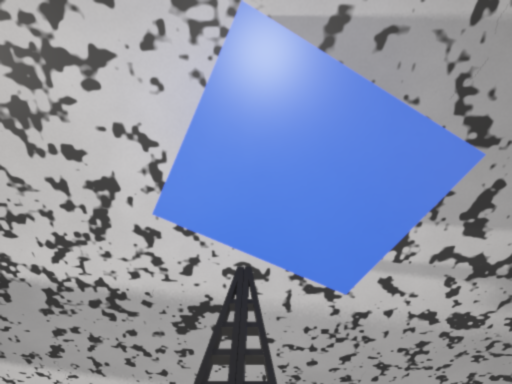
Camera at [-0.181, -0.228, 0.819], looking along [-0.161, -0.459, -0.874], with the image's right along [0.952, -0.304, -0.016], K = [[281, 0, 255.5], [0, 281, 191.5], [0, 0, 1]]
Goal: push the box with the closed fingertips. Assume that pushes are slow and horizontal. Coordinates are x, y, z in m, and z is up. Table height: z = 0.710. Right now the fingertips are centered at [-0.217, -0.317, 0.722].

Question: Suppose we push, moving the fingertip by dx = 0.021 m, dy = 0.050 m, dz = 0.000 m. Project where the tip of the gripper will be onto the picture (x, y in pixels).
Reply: [253, 163]

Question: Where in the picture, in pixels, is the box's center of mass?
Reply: [297, 153]

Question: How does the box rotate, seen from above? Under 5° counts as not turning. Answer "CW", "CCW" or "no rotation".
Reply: CW
